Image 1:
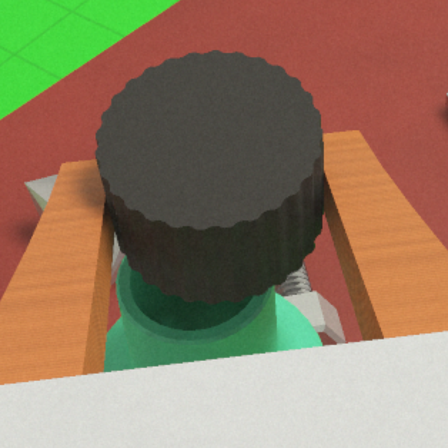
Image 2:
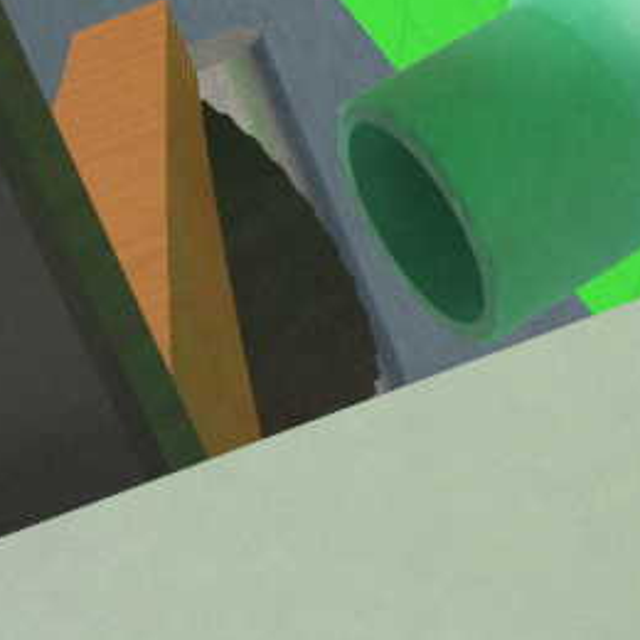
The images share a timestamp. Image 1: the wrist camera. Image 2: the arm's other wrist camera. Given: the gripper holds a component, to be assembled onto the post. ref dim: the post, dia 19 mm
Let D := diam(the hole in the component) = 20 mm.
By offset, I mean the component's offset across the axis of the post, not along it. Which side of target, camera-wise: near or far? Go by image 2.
Near.

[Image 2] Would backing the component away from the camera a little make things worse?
No

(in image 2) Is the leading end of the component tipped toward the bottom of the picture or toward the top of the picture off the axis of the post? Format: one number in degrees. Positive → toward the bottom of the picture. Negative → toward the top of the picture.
-3.3

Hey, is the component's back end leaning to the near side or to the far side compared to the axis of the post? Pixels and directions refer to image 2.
near side

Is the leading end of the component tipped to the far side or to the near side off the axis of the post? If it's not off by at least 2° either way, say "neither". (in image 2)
far side

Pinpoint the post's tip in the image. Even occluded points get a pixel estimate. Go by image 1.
[194, 275]

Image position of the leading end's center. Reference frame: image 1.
[219, 211]

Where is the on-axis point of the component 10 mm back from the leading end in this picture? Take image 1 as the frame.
[211, 157]

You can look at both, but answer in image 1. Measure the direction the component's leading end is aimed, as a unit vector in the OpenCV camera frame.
[0.06, 0.68, 0.73]

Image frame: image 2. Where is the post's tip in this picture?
[414, 223]

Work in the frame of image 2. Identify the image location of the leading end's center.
[260, 252]

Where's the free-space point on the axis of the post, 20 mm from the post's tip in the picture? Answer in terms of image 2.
[161, 373]

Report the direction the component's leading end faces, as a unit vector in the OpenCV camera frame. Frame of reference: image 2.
[0.78, -0.48, 0.40]

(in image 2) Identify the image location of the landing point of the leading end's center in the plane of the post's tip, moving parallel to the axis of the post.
[393, 175]

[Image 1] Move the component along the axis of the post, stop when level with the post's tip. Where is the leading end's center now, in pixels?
[225, 269]
